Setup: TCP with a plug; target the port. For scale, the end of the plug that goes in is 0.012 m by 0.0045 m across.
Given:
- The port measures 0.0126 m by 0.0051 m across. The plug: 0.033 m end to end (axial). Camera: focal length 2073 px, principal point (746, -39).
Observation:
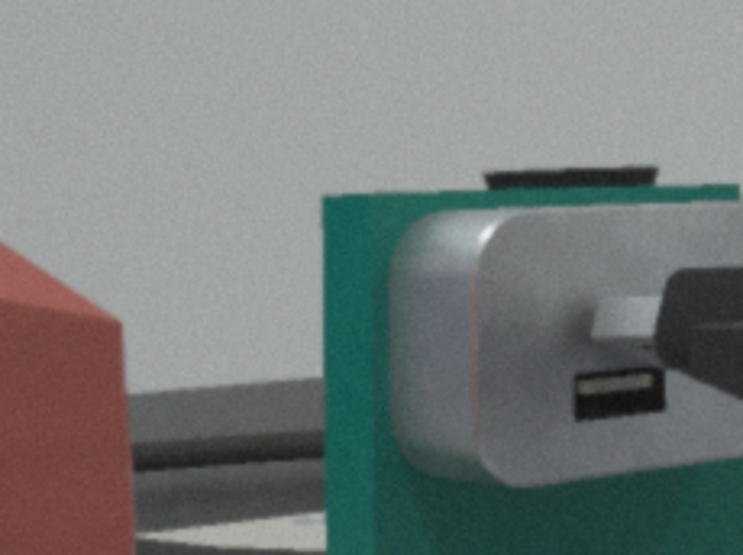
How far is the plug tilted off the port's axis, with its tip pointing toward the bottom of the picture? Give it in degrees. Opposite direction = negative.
+1

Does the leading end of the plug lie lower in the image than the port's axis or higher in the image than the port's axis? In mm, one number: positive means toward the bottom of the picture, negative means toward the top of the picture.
-6

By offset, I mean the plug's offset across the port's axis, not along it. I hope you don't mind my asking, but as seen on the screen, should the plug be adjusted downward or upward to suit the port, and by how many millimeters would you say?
Downward, 6 mm

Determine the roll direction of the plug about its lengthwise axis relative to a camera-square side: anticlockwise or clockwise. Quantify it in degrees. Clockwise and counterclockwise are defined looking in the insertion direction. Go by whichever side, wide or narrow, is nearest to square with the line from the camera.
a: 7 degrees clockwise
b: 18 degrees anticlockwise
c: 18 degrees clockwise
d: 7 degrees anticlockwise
c

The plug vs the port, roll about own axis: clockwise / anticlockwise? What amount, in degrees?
clockwise, 22 degrees

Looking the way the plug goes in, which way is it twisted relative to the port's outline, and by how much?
Clockwise, 22°
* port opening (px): (620, 392)
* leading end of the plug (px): (633, 334)
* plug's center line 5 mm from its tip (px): (666, 334)
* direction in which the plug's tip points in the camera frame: [-0.72, 0.12, 0.69]
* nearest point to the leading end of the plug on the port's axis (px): (632, 393)
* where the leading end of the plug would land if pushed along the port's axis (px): (621, 333)
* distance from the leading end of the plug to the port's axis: 6 mm
